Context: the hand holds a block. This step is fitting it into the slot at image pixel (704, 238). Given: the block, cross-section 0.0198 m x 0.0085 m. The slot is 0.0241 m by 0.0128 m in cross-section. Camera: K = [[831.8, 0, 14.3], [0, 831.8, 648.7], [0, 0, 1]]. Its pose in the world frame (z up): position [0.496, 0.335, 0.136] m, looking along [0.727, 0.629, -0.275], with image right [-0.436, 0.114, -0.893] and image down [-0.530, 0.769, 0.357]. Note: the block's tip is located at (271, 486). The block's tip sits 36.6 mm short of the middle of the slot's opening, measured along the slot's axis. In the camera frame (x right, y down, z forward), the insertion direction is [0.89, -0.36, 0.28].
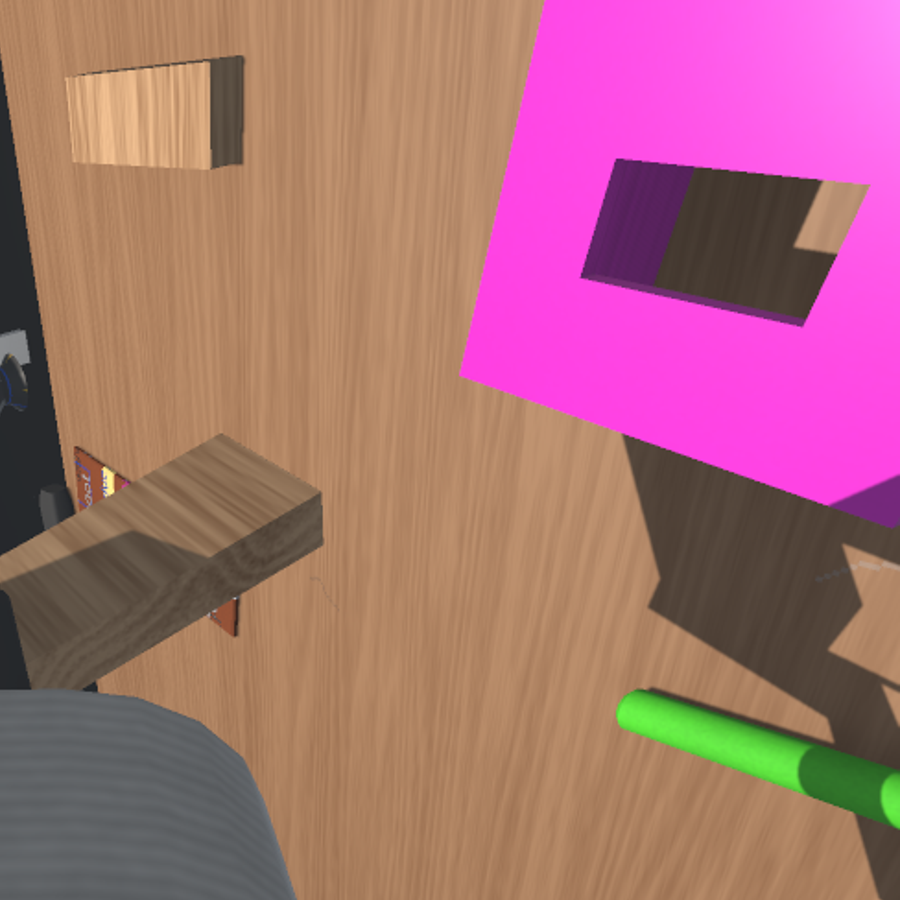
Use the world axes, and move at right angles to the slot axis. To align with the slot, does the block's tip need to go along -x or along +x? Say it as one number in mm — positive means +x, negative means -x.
-21.6
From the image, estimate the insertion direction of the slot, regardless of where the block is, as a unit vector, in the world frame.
[0.00, 0.00, -1.00]
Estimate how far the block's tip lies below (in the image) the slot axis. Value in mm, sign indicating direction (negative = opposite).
10.3
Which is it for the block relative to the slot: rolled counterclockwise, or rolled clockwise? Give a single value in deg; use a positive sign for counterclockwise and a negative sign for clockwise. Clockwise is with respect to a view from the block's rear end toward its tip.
-1
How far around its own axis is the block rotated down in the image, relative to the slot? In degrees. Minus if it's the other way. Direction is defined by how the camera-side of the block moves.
1
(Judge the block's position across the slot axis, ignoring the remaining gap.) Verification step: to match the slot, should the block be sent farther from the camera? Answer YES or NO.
NO
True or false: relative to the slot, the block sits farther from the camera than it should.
True
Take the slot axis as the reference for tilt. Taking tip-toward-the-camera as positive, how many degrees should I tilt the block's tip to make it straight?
-6 degrees
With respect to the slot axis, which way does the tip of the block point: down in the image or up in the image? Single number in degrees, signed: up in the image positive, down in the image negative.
9
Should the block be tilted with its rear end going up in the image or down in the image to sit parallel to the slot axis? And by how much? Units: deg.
Up, 9 deg
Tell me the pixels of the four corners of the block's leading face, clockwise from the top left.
(222, 432), (323, 491), (324, 544), (228, 482)
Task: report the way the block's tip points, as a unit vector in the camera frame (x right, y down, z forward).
[0.86, -0.50, 0.15]
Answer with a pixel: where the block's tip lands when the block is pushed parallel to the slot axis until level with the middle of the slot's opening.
(475, 409)
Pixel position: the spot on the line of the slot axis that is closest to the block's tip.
(445, 324)
